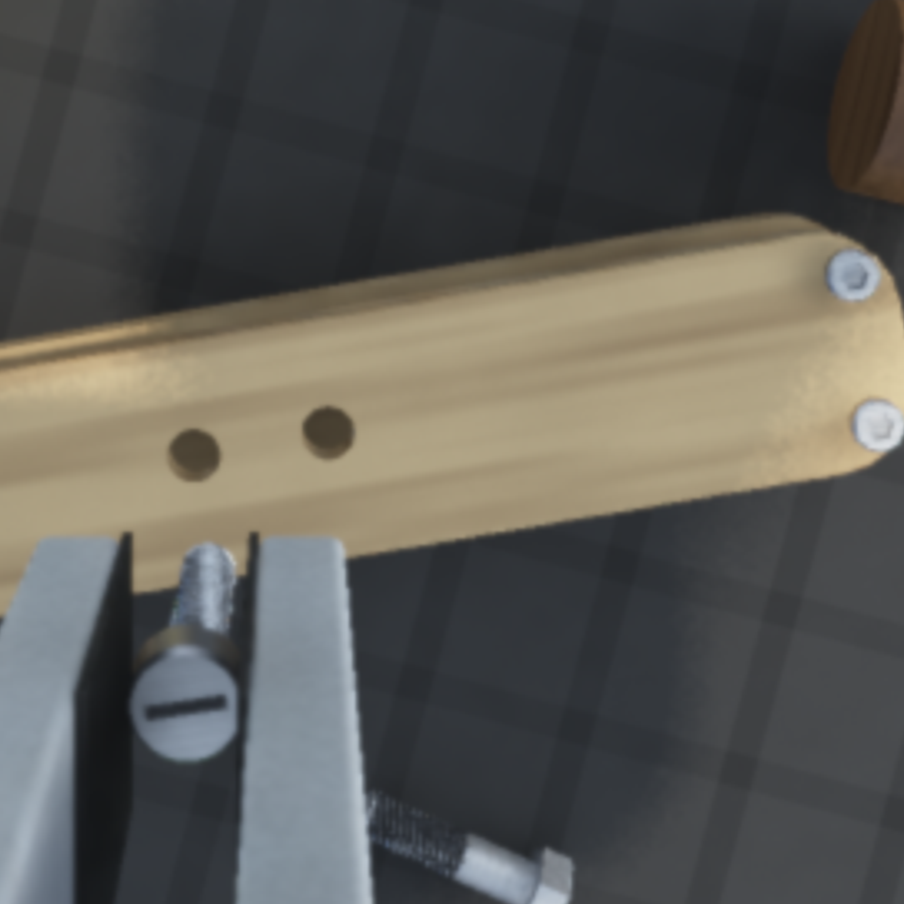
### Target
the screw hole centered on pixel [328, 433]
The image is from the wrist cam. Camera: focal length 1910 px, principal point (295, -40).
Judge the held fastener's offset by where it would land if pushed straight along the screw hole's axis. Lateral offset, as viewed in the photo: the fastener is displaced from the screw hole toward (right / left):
Left
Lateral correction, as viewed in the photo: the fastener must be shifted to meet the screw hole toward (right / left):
Right
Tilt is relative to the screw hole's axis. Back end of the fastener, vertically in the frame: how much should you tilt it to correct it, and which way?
6°, up
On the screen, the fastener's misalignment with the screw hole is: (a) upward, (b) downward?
(a) upward
